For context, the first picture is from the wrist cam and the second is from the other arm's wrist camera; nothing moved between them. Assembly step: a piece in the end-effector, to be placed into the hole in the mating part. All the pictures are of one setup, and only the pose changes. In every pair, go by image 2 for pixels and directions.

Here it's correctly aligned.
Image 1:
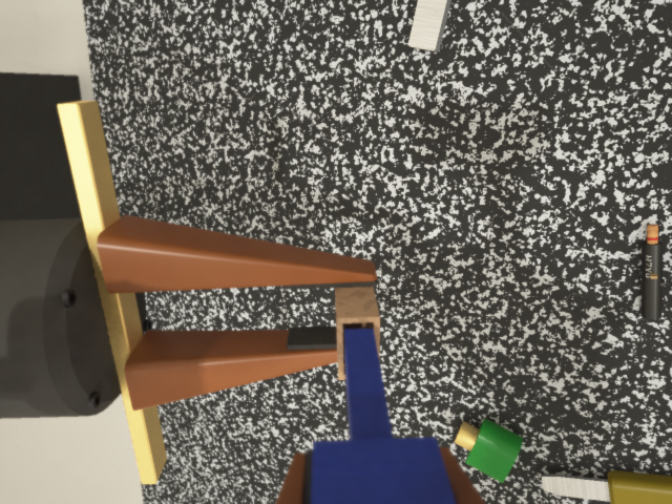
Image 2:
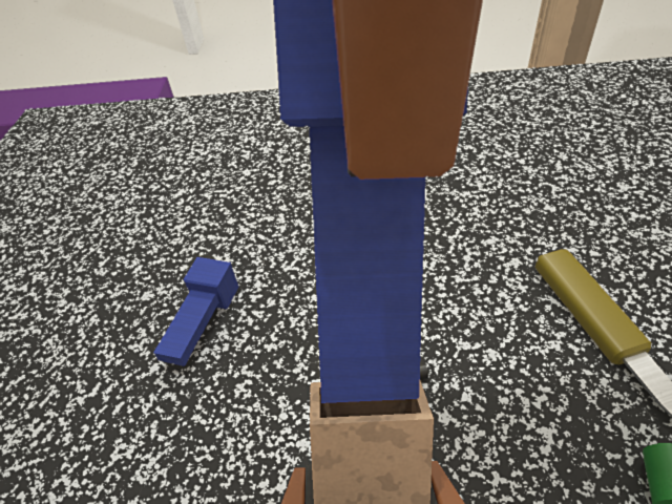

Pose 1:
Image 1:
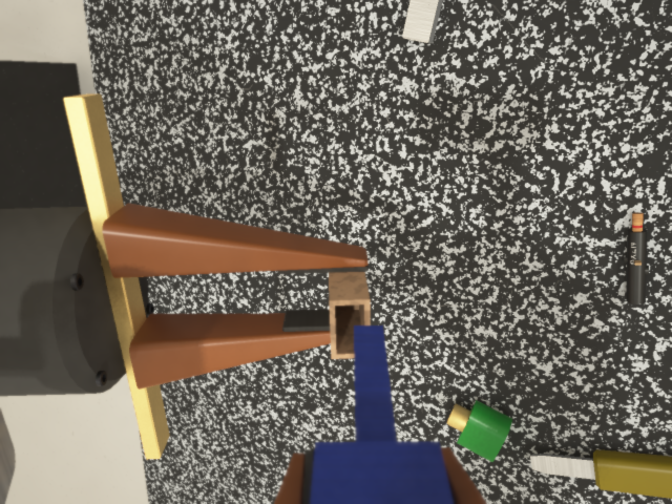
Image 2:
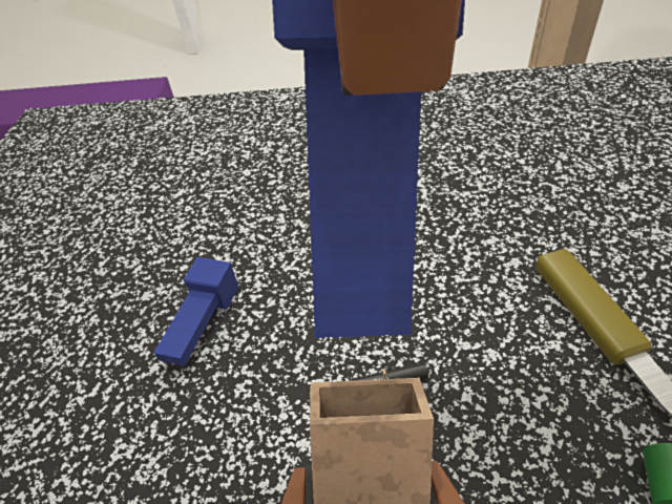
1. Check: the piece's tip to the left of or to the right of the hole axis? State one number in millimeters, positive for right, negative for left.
-1
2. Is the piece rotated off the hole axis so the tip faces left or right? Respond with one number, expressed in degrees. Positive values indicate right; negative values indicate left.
-1
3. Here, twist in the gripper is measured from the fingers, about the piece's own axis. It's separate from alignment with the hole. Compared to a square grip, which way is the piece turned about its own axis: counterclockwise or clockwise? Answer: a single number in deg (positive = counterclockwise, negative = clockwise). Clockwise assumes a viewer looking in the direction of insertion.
0
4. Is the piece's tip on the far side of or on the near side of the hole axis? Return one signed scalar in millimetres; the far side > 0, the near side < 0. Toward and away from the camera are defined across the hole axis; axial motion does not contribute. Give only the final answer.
4
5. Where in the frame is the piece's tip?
(361, 324)

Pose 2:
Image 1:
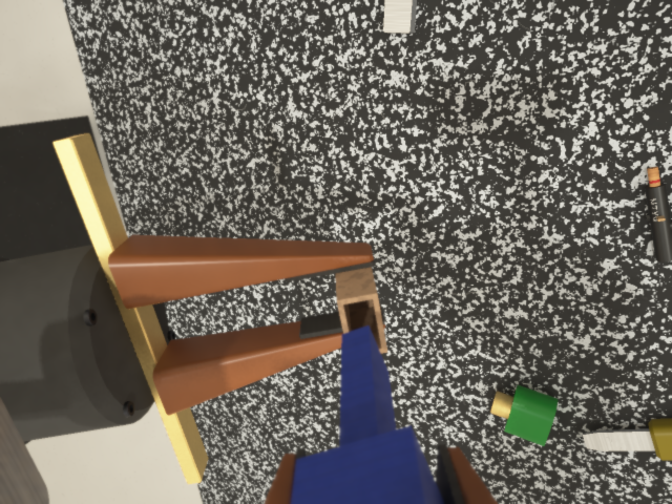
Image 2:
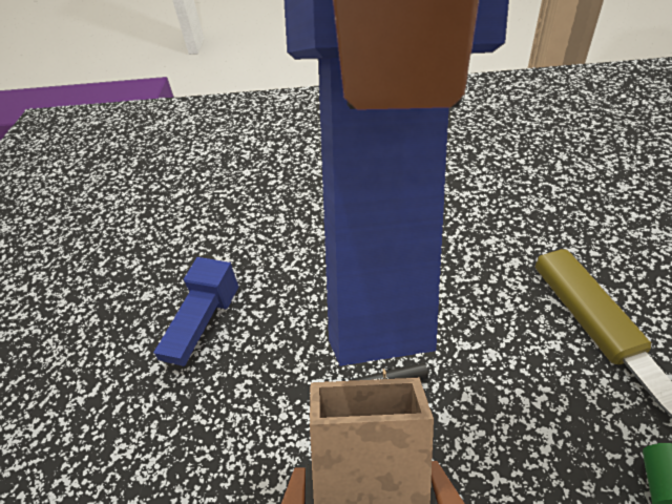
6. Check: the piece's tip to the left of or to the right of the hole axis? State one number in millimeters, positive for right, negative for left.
2
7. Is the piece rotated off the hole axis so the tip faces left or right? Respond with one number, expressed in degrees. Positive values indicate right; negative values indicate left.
0
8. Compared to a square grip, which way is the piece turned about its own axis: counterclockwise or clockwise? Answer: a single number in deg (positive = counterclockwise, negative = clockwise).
20
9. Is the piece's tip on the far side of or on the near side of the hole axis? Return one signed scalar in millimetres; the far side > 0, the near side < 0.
0
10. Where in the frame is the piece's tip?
(381, 345)

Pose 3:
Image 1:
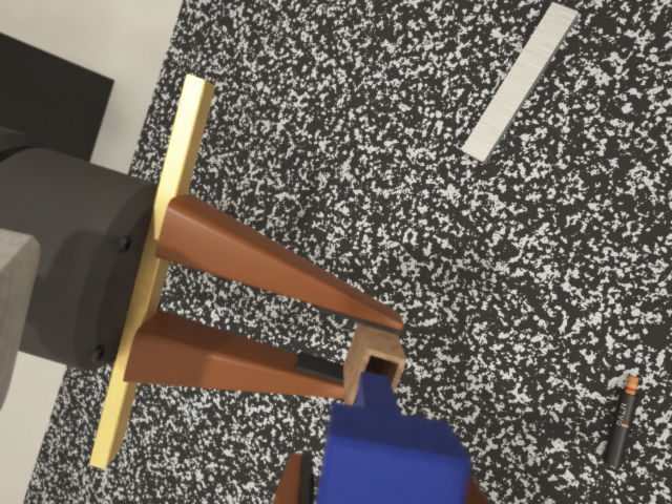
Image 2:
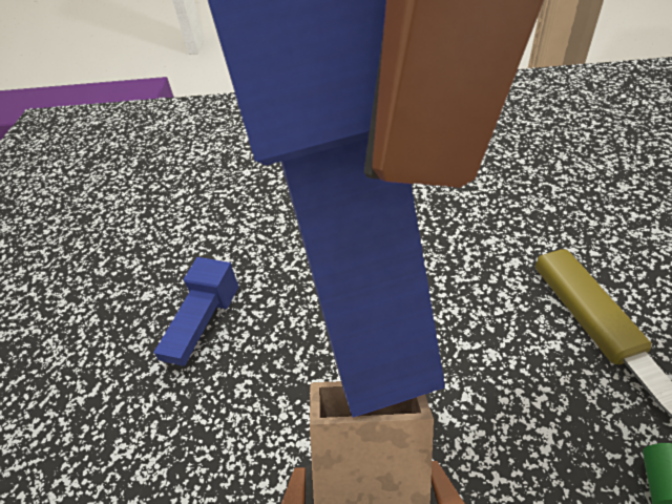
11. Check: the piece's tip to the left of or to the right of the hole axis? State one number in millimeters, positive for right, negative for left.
4
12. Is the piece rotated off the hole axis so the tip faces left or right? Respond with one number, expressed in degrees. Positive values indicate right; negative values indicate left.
11
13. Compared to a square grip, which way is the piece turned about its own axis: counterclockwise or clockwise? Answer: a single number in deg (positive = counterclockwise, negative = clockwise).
-11
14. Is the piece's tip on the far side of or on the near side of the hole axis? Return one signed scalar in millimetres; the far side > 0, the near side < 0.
0
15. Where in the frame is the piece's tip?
(392, 387)

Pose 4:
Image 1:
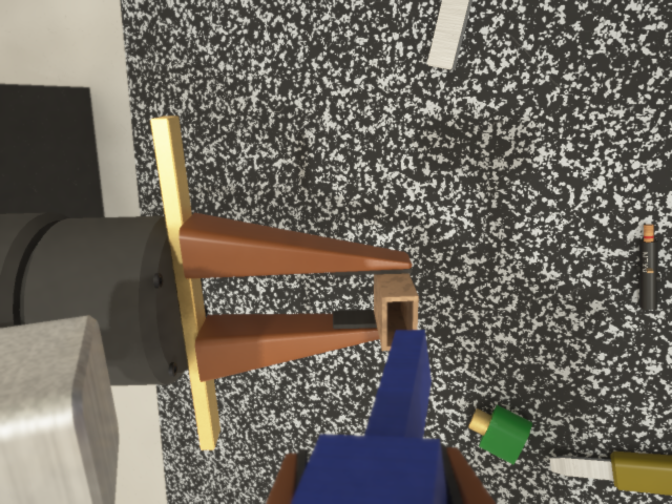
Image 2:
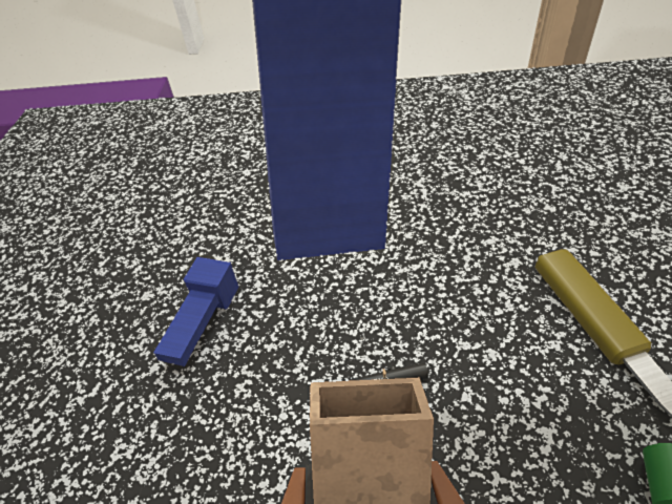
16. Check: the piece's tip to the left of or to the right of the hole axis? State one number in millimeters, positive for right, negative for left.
-6
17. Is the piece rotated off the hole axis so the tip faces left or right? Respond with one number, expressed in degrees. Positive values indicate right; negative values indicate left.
-2
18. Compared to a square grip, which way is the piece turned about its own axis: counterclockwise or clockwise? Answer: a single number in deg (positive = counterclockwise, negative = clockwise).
8
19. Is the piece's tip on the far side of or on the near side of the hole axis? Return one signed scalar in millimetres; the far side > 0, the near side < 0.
-1
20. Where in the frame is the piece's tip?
(327, 239)
